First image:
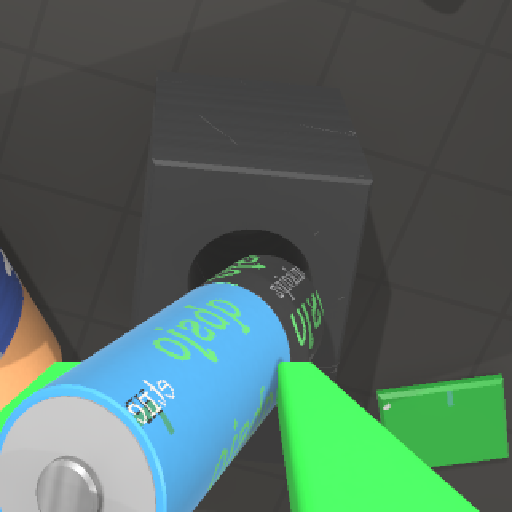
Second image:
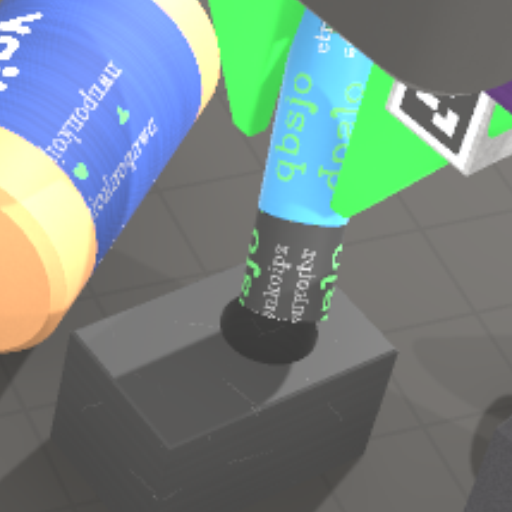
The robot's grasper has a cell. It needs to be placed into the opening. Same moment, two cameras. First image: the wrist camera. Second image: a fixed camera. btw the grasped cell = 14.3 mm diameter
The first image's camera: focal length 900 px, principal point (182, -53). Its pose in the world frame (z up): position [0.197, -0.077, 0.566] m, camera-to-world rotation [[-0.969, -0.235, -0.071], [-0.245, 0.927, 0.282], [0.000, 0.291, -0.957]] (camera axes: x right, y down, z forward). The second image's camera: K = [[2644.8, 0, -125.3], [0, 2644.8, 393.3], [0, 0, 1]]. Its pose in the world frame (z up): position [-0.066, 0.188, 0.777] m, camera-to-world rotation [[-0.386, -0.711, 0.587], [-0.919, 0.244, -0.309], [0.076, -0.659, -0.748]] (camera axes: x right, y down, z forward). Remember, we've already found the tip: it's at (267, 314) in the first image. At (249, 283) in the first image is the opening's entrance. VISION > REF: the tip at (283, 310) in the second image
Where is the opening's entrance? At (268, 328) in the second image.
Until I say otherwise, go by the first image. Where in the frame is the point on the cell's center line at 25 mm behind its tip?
(195, 379)
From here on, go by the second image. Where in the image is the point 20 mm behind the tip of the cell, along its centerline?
(307, 189)
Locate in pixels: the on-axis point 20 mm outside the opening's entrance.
(292, 241)
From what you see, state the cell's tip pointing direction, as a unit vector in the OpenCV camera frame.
[-0.15, 0.95, 0.28]
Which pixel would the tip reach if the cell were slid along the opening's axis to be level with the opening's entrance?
(276, 335)
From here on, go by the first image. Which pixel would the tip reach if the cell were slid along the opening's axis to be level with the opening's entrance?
(263, 283)
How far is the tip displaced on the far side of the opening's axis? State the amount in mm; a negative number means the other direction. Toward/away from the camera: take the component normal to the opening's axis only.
0.3
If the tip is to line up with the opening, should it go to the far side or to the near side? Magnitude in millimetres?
0.3 mm to the near side
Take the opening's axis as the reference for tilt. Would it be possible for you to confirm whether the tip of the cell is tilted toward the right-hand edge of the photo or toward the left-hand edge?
It is tilted toward the right-hand edge.
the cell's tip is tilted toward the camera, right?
no
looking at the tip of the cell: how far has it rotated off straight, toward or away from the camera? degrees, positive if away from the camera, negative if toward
+27°
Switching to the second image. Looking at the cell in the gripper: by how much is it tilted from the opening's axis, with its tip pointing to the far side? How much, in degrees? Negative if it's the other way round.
-32
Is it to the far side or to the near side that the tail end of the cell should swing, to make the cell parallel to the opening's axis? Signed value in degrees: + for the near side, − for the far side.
32
